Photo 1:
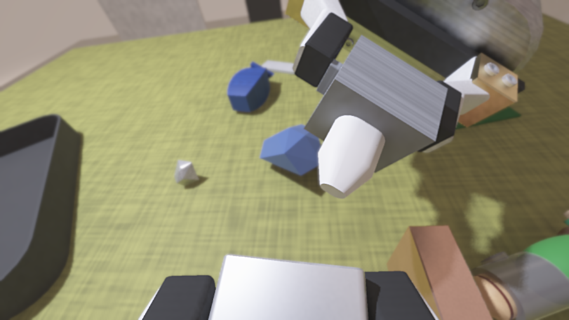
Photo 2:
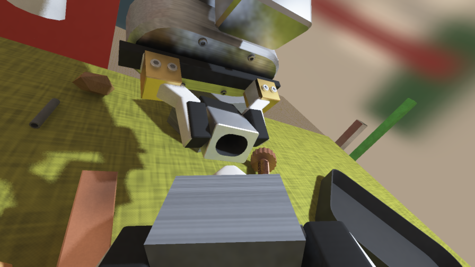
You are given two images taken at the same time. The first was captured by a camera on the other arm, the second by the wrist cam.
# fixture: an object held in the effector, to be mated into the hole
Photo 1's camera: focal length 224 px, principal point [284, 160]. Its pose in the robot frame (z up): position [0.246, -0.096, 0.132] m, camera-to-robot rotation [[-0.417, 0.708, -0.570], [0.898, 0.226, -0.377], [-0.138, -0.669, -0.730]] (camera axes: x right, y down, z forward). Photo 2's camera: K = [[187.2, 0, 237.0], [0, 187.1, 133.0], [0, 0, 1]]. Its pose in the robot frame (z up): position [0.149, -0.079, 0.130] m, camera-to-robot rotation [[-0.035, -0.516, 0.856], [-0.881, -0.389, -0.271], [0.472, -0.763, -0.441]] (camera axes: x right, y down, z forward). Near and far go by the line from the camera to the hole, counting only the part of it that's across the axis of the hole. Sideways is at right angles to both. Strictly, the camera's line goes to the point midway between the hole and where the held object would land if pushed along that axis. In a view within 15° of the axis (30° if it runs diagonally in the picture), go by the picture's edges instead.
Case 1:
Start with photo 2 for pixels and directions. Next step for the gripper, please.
Tilt the object's tail end 14° right and 16° to the far side, pivoting on its tip. Roll it 23° clockwise, as seen from its tail end. Shift the object 0.007 m right and 0.005 m to the far side. Then slide it straight in.
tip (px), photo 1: [332, 191]
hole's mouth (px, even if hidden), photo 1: [294, 269]
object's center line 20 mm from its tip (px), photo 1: [356, 138]
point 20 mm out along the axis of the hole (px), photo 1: [301, 190]
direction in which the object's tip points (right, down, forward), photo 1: [-0.47, 0.77, -0.44]
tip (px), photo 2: [229, 170]
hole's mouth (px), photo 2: [232, 145]
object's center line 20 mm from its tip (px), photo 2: [229, 203]
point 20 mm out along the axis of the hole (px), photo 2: [246, 169]
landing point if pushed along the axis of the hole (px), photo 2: [217, 145]
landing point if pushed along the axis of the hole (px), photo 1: [333, 274]
